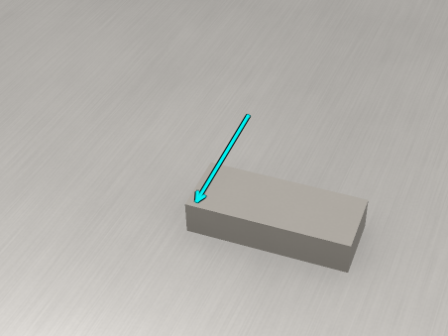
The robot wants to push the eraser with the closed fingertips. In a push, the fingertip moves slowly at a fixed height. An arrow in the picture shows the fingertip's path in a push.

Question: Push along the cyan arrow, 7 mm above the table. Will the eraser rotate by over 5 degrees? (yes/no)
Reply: yes

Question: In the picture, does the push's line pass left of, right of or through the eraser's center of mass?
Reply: Left of it

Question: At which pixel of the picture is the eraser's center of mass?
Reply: (276, 215)

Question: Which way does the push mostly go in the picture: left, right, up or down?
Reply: down

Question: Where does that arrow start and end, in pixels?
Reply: From (248, 115) to (196, 200)
